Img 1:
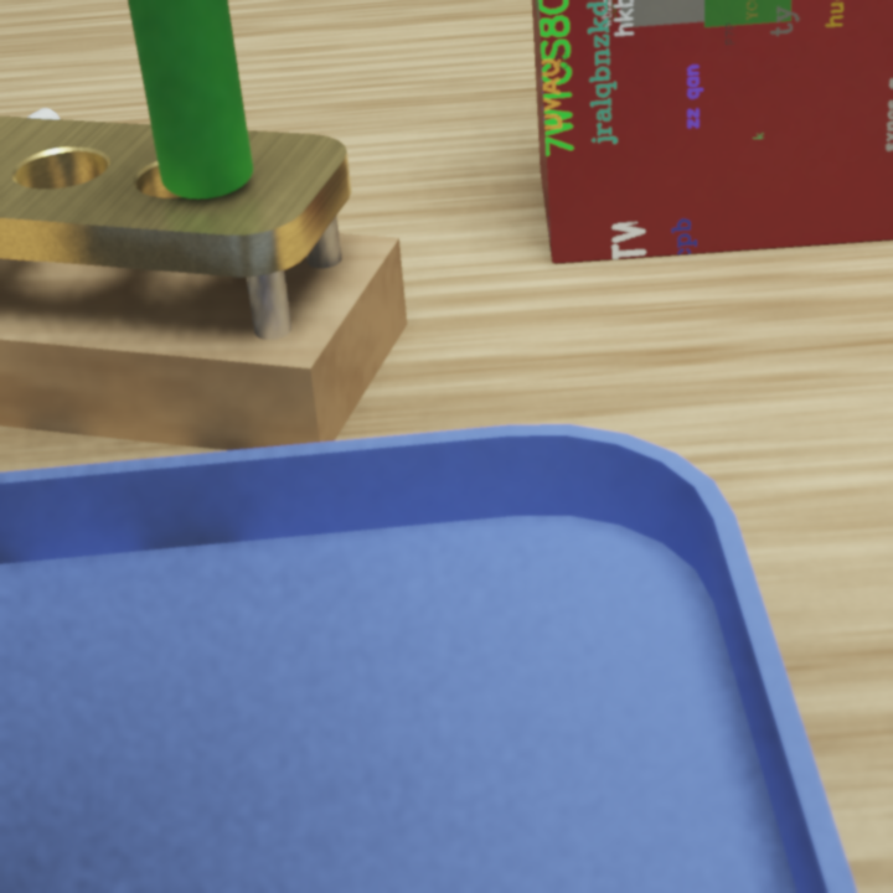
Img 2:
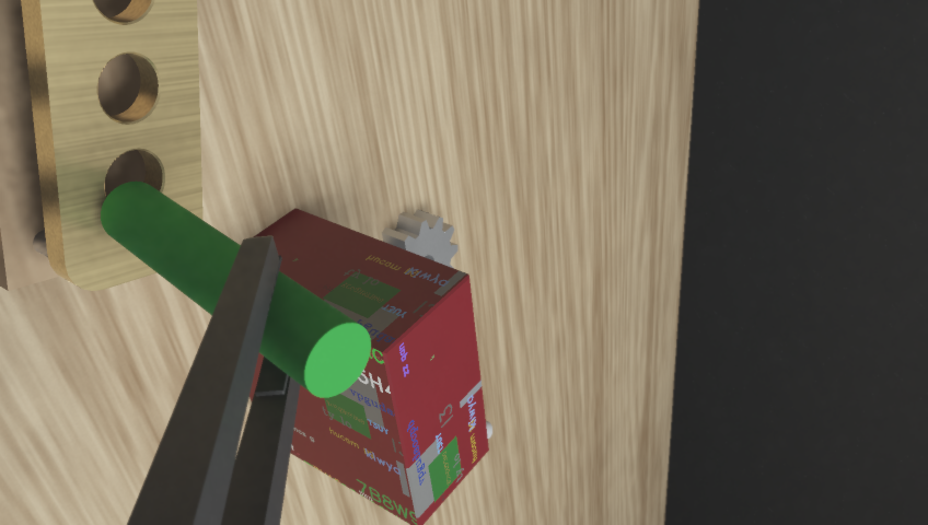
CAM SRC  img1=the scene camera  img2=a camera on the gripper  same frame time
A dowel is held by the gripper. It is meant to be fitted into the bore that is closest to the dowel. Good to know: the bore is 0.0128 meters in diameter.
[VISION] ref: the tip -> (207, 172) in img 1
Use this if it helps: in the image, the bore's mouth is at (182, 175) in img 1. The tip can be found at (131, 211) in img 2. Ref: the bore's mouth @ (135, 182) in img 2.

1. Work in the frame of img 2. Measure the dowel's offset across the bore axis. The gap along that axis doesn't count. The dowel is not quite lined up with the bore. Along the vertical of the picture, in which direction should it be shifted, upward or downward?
Upward
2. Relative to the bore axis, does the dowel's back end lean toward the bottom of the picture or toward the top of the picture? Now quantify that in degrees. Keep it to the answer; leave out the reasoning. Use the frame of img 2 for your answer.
down, 7 degrees
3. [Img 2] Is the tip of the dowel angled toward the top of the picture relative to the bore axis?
yes
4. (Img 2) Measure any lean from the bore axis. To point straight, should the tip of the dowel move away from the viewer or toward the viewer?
toward
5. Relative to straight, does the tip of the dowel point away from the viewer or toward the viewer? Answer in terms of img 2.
away
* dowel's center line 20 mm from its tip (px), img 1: (184, 39)
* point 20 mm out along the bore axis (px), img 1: (160, 35)
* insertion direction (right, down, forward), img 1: [0.07, 0.84, 0.54]
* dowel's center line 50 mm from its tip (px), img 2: (281, 319)
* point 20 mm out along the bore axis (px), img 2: (201, 209)
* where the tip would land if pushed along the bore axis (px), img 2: (125, 208)
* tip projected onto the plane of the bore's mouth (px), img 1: (209, 186)
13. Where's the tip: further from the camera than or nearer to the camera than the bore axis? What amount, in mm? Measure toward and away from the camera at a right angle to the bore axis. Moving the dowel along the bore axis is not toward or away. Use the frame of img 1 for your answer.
nearer, 4.5 mm
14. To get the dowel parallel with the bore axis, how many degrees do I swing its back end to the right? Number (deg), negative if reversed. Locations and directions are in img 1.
1
